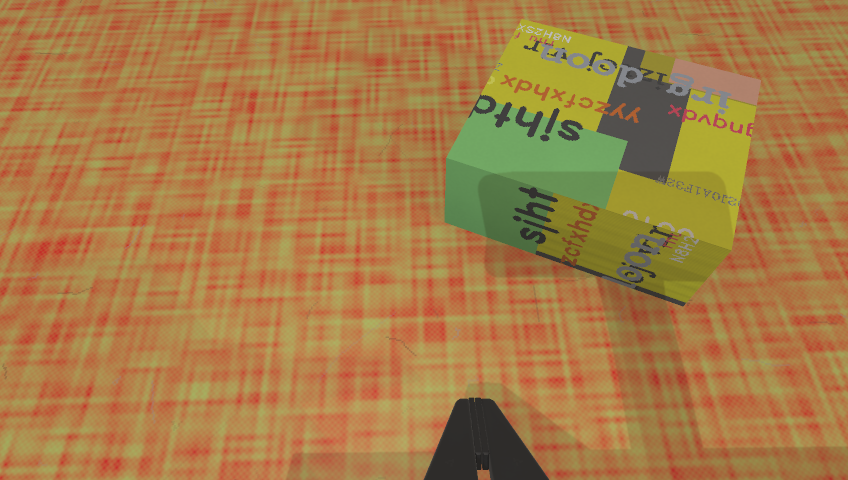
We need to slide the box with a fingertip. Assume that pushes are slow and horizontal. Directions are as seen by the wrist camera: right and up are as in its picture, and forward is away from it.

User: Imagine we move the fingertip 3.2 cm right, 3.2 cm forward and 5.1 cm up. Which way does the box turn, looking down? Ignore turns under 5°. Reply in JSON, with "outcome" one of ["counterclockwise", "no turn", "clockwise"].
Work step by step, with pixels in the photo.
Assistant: The push goes from [474, 404] to [579, 191].
In the photo, it goes mostly up.
The center of mass is at [597, 153]. Projected to the push's height, it's at [594, 162].
The push's line passes through the center of mass.
Pushing up, through the center of mass, slides it with almost no turn.
Answer: {"outcome": "no turn"}
